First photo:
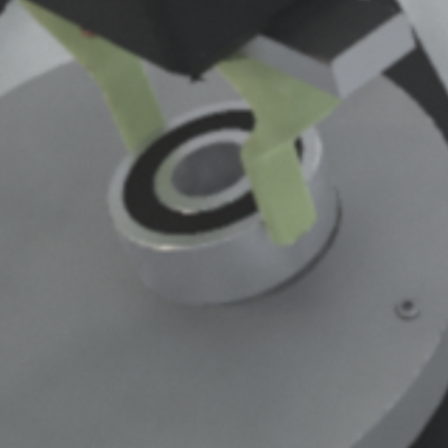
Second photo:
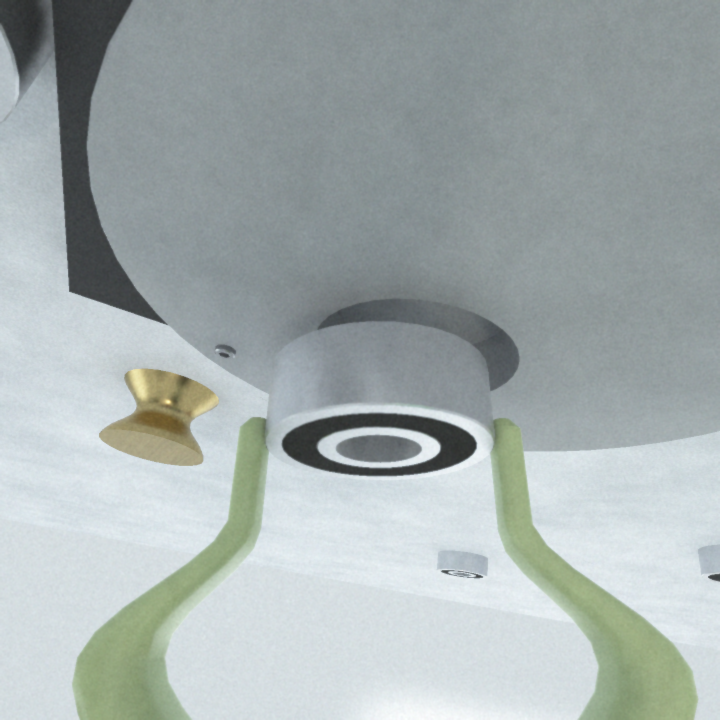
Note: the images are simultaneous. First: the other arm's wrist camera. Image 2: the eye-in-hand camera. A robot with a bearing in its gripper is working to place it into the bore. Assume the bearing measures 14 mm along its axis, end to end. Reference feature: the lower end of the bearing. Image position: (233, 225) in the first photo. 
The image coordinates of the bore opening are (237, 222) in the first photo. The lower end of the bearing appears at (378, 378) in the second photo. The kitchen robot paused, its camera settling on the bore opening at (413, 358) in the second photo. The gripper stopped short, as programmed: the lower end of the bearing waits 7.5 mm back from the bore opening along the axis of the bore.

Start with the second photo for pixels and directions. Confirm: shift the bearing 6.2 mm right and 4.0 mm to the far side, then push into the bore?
Not yet. Tilt the bearing's rear end 7.6 degrees left, pivoting on its leading end. Then make that move, and slide it straight in.
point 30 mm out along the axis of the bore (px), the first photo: (203, 111)
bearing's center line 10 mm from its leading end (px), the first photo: (217, 185)
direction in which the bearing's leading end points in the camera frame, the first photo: [0.17, 0.64, 0.75]
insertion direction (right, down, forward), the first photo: [0.08, 0.57, 0.82]
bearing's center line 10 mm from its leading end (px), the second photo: (378, 428)
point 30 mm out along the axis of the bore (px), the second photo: (396, 507)
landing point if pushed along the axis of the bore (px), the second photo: (383, 344)
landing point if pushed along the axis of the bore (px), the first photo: (241, 250)
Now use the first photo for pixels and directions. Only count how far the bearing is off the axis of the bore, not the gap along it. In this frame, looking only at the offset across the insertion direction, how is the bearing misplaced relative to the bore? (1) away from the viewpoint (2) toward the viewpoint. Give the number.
2
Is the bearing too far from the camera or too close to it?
Too close to the camera, by 7.3 mm.
